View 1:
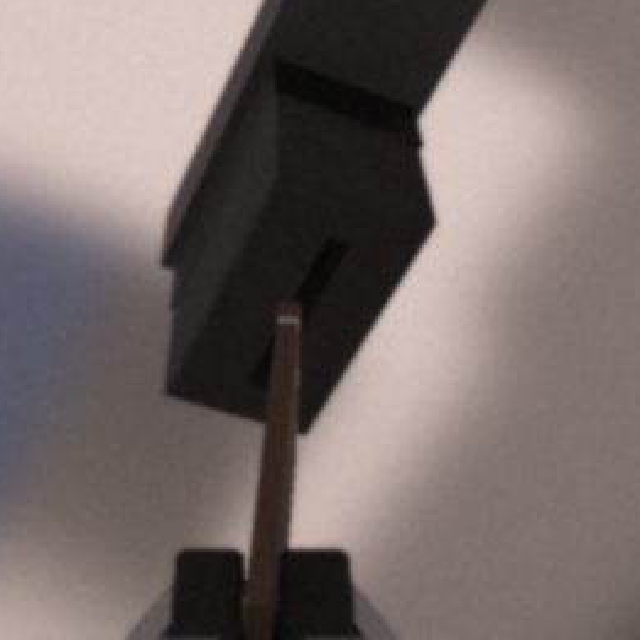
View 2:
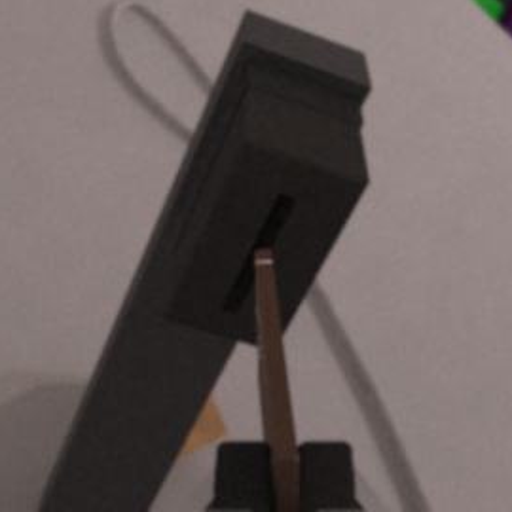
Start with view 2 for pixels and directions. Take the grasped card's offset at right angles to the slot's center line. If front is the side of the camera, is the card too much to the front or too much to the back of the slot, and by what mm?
Too much to the back, 1.0 mm.

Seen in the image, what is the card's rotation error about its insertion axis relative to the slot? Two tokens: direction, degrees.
anticlockwise 22.3

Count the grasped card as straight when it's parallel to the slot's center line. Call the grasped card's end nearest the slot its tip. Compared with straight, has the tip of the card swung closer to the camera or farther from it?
farther

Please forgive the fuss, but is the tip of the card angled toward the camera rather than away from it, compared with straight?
No

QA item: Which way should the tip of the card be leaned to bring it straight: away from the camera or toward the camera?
The tip should be leaned 2.1° toward the camera.

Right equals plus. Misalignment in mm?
1.2 mm

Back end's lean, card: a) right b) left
a
